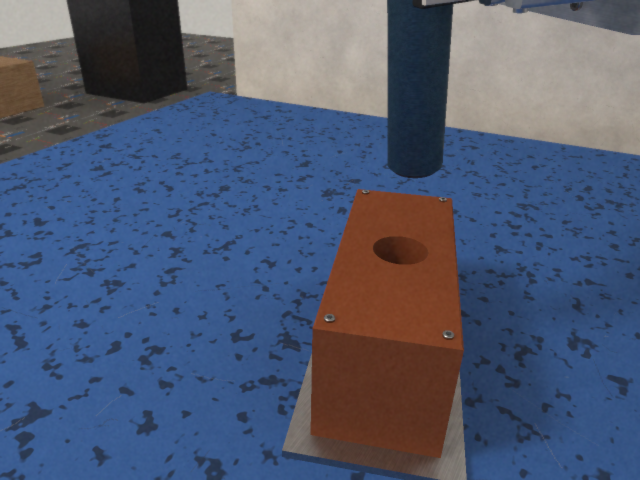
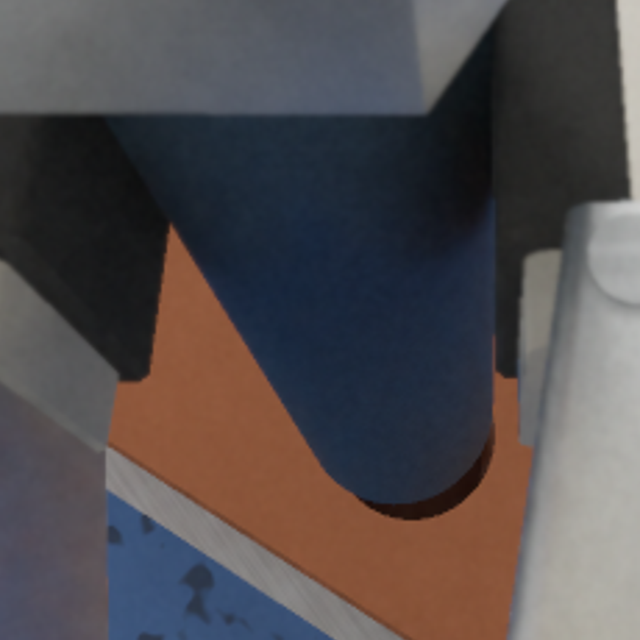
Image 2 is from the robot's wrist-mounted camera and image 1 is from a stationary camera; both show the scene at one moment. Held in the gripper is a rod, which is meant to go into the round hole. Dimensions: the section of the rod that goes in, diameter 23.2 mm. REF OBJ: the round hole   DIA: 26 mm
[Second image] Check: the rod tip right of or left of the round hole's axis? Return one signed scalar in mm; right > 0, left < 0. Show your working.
Leading end at (400,410), round hole at (413,433)
Gap along the axis ≈ 41.3 mm
Pushed straight in, it lands at (407,444)
Its miss has a component of 6.4 px left
Scale that way ≈ 6.31 px/mm
Offset = 6.4 / 6.31 = 1.0 mm
=> -1.0

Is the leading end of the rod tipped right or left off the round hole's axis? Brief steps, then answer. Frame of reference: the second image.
Leading end at (400,410)
50 mm back along its center line: (359,263)
If it were straight, that would be at (384,333)
The difference has a component of 28.3 px left
At about 11.76 px/mm, that's 28.3 / 11.76 = 2.4 mm
Its top leans asin(2.4 / 50) = 3° that way, so its leading end points right
=> Right

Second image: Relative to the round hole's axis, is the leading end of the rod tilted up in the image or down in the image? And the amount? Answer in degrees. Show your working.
Leading end at (400,410)
50 mm back along its center line: (359,263)
If it were straight, that would be at (384,333)
The difference has a component of 70.5 px up in the image
At about 11.59 px/mm, that's 70.5 / 11.59 = 6.1 mm
Its top leans asin(6.1 / 50) = 7° that way, so its leading end points down in the image
=> Down, 7°

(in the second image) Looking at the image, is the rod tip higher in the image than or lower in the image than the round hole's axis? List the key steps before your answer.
Leading end at (400,410), round hole at (413,433)
Gap along the axis ≈ 41.3 mm
Pushed straight in, it lands at (407,444)
Its miss has a component of 10.7 px down in the image
Scale that way ≈ 6.52 px/mm
Offset = 10.7 / 6.52 = 1.6 mm
=> Lower

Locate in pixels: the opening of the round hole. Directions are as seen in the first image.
(400,249)

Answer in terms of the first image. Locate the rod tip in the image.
(414,167)

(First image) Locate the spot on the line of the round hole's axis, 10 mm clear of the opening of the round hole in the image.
(402,231)

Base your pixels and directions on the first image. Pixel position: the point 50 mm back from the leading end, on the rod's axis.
(418,47)

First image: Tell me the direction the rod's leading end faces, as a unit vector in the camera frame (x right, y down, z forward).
[0.08, 0.82, 0.57]

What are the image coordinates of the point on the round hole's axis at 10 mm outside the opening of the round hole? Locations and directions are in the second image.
(412,426)

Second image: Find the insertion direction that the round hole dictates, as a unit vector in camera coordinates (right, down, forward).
[-0.06, 0.37, 0.93]

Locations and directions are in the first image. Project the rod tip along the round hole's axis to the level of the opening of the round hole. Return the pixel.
(404,250)

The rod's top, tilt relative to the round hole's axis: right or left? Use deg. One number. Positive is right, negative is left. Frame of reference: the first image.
-5

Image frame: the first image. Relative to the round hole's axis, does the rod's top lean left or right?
Left
